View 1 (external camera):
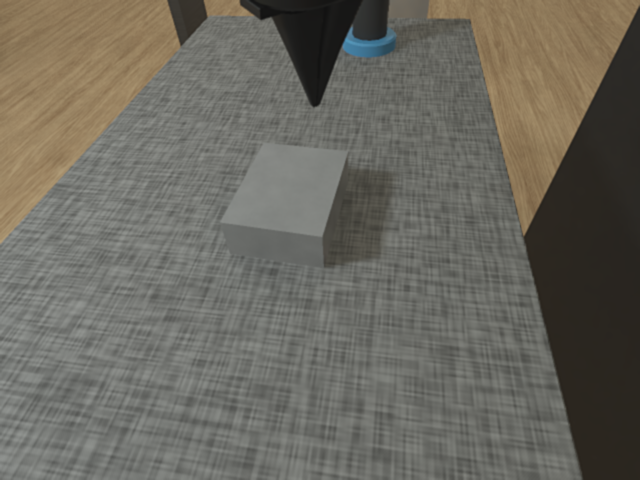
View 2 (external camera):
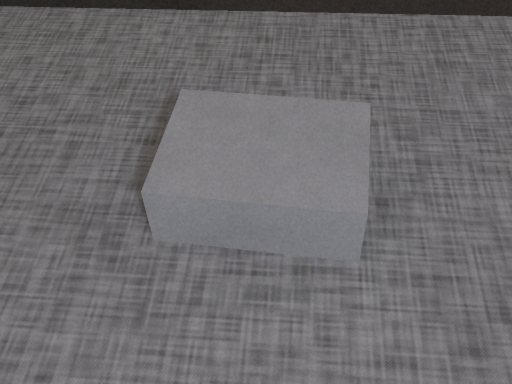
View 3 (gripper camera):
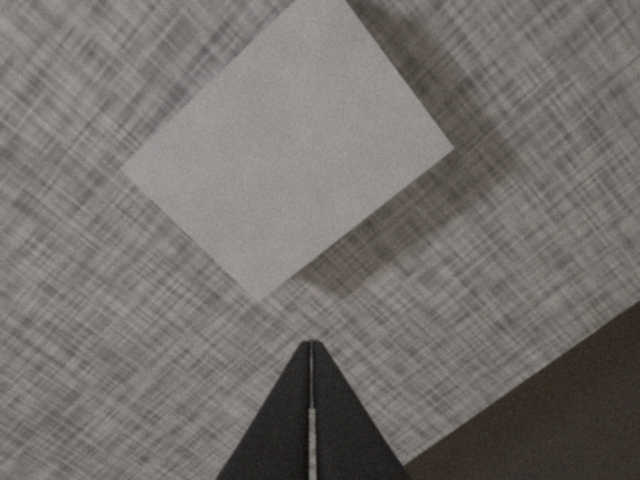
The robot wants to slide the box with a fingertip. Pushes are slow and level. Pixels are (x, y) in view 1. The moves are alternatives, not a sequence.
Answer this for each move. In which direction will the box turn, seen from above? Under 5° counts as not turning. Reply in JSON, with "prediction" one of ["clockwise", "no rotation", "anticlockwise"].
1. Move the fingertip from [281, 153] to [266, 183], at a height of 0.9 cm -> {"prediction": "anticlockwise"}
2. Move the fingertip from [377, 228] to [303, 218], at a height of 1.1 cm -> {"prediction": "clockwise"}
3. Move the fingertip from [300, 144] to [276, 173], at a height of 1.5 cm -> {"prediction": "anticlockwise"}
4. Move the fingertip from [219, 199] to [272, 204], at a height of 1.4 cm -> {"prediction": "no rotation"}
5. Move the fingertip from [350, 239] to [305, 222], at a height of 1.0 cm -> {"prediction": "clockwise"}
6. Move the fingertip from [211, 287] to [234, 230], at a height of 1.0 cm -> {"prediction": "clockwise"}
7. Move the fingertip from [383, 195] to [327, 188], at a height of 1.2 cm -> {"prediction": "anticlockwise"}
